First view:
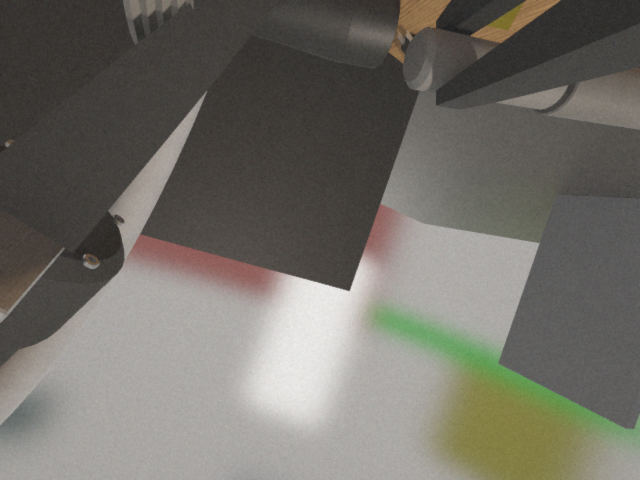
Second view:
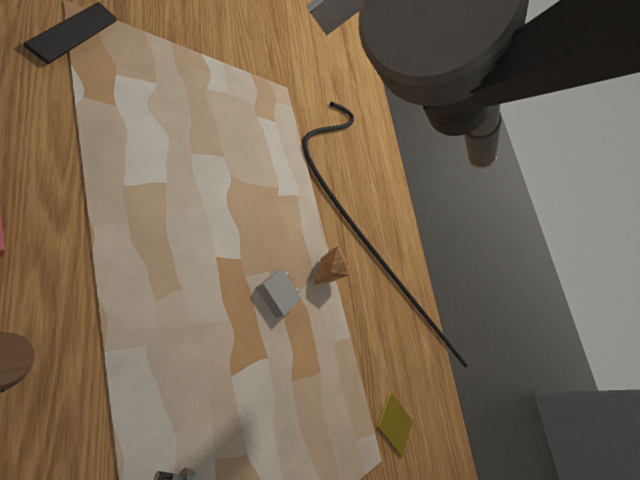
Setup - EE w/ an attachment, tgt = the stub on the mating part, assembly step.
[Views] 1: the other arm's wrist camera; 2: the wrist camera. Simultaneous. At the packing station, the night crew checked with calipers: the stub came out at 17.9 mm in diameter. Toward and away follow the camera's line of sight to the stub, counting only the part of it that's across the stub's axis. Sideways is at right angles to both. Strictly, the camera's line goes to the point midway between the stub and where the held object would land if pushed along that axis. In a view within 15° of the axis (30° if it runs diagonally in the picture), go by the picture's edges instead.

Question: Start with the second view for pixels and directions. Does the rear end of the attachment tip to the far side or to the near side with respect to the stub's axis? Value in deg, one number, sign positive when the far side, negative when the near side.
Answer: 0
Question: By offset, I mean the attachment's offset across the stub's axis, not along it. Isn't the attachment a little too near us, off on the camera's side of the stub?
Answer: Yes
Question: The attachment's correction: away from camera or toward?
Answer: Away from the camera.
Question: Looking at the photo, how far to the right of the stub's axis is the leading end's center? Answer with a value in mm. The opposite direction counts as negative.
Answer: -10
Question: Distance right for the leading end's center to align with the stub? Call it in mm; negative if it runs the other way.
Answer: 10
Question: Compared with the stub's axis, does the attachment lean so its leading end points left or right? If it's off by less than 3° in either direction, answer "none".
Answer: none
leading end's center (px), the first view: (381, 25)
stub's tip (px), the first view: (414, 58)
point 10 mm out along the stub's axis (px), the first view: (385, 52)
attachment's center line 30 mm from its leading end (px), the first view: (292, 6)
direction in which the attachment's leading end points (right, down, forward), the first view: [0.95, 0.01, 0.30]
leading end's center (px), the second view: (457, 106)
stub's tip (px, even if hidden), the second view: (480, 80)
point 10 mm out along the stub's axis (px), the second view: (480, 70)
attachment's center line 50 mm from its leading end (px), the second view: (445, 46)
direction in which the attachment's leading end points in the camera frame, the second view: [0.41, 0.00, 0.91]
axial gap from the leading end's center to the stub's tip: 8 mm
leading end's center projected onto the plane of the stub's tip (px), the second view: (459, 112)
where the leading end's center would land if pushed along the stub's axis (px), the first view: (402, 30)
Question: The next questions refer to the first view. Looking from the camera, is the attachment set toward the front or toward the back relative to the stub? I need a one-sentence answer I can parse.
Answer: It is set toward the back.
